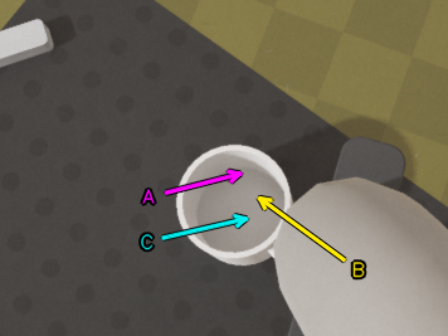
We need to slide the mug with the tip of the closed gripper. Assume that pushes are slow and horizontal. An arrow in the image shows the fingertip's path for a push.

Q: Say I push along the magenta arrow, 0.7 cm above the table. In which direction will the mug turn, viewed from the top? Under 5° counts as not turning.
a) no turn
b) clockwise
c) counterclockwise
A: b
